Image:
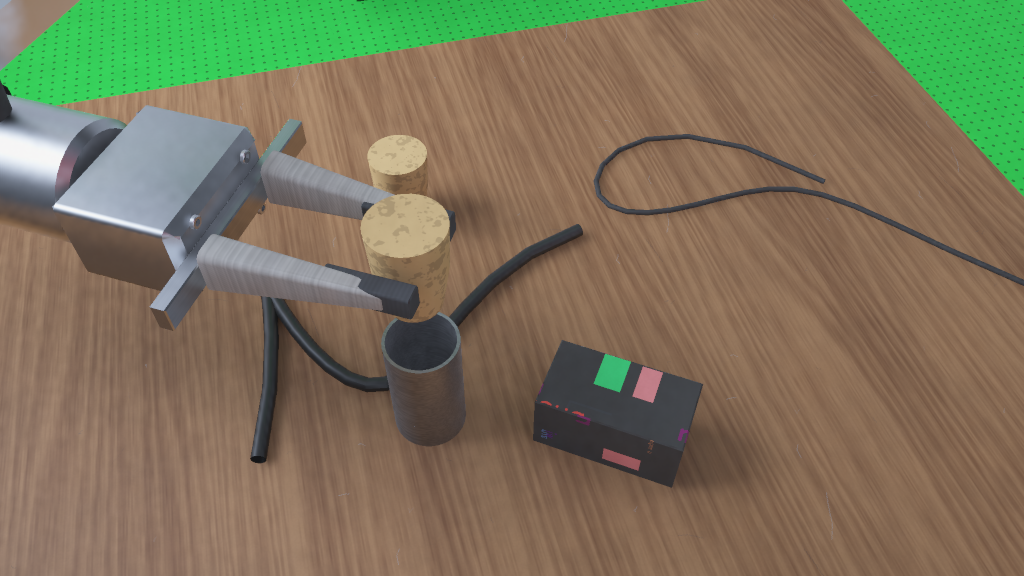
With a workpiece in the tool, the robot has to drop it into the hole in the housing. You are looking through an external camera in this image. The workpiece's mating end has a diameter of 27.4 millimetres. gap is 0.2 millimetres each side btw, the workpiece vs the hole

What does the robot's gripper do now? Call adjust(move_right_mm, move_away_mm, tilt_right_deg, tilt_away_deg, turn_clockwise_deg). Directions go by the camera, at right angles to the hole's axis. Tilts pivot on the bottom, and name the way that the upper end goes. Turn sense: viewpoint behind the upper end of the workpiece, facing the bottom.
adjust(0.1, -0.1, 0, 0, 0)
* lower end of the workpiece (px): x=415, y=299
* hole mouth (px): x=420, y=340
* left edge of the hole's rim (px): x=384, y=345
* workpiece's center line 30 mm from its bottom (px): x=407, y=243
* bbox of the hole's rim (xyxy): [384, 311, 456, 370]
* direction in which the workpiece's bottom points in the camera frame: [0.00, 0.64, 0.77]

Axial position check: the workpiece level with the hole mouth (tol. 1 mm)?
no
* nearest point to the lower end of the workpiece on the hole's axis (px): x=415, y=299
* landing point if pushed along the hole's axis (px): x=420, y=340
